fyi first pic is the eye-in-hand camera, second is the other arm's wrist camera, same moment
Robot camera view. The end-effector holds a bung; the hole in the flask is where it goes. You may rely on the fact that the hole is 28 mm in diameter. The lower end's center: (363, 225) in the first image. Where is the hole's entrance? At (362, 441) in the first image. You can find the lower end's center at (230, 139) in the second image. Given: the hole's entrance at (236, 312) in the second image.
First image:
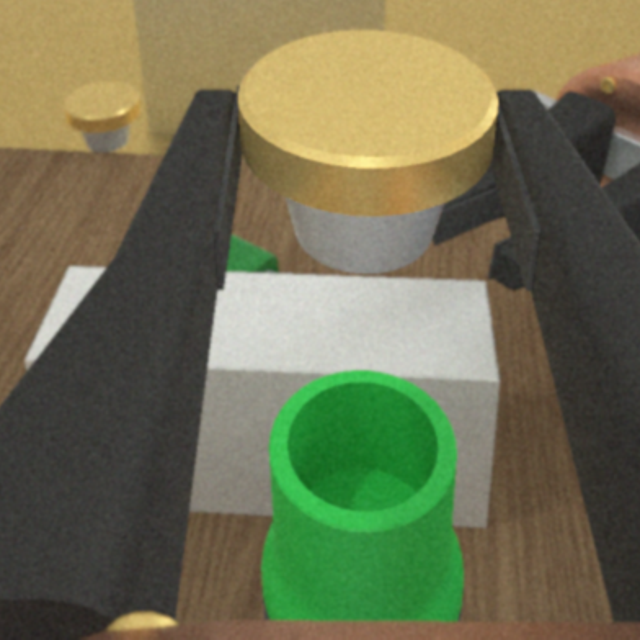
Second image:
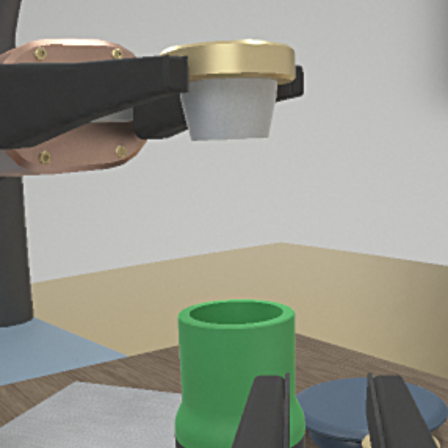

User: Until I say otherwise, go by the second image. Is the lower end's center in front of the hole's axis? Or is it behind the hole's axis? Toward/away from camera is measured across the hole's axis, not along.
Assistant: Behind

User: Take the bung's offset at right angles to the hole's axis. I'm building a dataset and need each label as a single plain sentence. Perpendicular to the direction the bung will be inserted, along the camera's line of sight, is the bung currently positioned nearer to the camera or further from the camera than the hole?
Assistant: It is positioned further from the camera.

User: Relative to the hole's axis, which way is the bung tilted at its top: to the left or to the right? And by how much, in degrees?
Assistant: 1° left
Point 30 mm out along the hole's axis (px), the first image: (362, 318)
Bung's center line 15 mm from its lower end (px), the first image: (365, 147)
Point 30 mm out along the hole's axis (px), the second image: (233, 211)
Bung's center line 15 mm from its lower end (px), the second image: (228, 87)
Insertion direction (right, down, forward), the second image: [0.01, 0.97, 0.25]
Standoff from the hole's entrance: 51 mm
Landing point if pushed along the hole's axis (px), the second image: (233, 311)
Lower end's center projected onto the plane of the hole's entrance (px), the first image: (363, 447)

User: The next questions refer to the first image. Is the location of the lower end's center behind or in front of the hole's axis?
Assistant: In front

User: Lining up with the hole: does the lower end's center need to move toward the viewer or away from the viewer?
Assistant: Away
